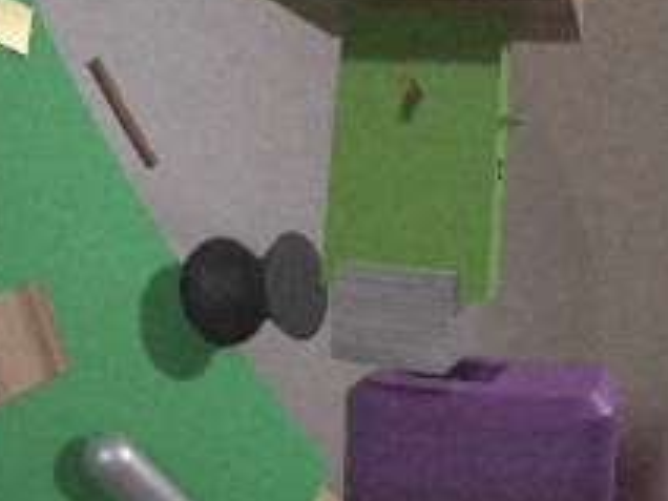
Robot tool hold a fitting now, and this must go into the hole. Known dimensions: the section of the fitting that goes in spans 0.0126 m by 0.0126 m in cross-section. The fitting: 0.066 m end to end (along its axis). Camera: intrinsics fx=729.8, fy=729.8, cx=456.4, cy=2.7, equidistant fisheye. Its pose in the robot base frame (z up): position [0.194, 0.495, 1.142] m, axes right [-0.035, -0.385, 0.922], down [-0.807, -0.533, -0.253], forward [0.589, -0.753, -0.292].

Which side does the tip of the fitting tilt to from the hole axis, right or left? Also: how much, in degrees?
Left, 1.5 degrees

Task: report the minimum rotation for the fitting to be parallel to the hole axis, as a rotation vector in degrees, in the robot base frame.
[0, 2, -2]

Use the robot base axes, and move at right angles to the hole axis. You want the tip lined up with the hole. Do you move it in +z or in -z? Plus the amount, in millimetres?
-z, 1.0 mm

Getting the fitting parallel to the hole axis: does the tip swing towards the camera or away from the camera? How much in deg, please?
Towards, 2.3 degrees

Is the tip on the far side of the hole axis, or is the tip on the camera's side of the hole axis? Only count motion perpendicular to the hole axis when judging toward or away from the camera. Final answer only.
Camera's side

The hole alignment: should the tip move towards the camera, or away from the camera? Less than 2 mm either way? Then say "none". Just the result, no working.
Away

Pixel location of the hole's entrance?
(449, 368)

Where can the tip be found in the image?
(403, 356)

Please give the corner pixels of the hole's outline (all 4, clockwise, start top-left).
(385, 372), (416, 355), (507, 363), (488, 381)

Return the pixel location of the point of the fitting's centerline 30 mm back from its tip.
(422, 90)

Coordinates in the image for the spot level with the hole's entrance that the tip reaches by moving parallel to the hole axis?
(402, 393)
